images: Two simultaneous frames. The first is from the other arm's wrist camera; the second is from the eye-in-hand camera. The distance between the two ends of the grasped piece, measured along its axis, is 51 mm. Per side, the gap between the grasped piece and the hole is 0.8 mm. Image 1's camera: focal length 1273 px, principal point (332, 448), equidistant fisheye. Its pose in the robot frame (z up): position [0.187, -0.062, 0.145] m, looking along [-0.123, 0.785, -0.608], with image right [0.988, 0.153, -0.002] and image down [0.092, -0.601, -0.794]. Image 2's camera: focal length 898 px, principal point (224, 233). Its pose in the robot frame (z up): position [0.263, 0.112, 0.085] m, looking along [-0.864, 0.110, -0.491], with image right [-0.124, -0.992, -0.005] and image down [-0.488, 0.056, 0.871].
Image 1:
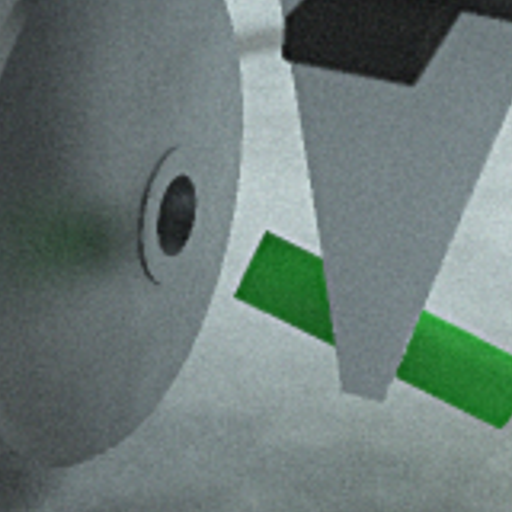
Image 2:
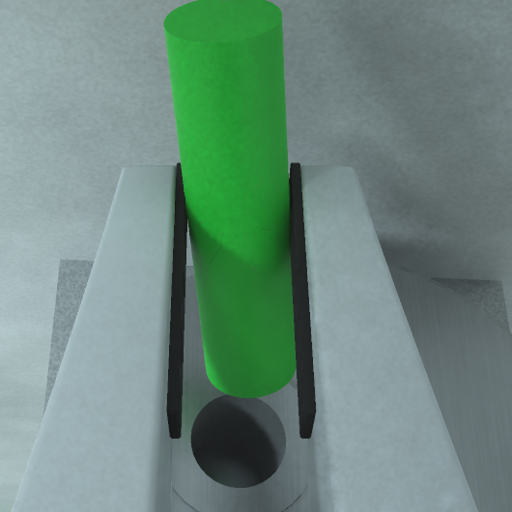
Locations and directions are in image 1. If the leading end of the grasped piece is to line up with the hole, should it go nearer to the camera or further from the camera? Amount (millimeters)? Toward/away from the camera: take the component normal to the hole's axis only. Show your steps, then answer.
Image 1: leading end at (249, 263), hole at (177, 215)
Image 2: leading end at (251, 364), hole at (238, 439)
Let g be the gap along the axis, d the offset away from image 1's camera, and s the offset downward in image 1
s ≈ 5.9 mm
In image 1 it looks 13.6 mm out along the axis: 0.9 g + 0.44 d - 0.01 s = 13.6
In image 2 it looks -2.1 mm across the axis (right is positive): -0.98 d + 0.18 s = -2.1
Solving: g = 13.6 mm, d = 3.2 mm
So: Nearer, 3.2 mm
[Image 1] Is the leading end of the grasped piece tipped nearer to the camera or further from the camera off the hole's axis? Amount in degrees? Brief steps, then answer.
If it were straight, the grasped piece would be seen about 68° from end-on
It's seen about 90° from end-on
Its tail end leans 90 - 68 = 22° further from the camera, so its leading end points nearer to the camera
So: Nearer, 22°
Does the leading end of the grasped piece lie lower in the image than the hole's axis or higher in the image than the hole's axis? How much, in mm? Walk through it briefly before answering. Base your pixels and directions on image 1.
Leading end at (249, 263), hole at (177, 215)
Gap along the axis ≈ 13.5 mm
Pushed straight in, it lands at (179, 250)
Its miss has a component of 34.0 px toward the bottom of the picture
Scale that way ≈ 5.76 px/mm
Offset = 34.0 / 5.76 = 5.9 mm
So: Lower, 5.9 mm
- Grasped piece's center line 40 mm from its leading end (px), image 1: (457, 367)
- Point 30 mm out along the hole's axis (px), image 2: (266, 367)
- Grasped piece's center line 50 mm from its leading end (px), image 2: (223, 30)
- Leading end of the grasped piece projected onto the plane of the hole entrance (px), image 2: (240, 396)
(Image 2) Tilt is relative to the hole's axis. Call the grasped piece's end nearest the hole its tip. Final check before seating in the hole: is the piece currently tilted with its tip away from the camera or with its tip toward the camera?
It is tilted with its tip 21° toward the camera.
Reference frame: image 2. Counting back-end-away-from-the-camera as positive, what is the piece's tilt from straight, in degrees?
21 degrees
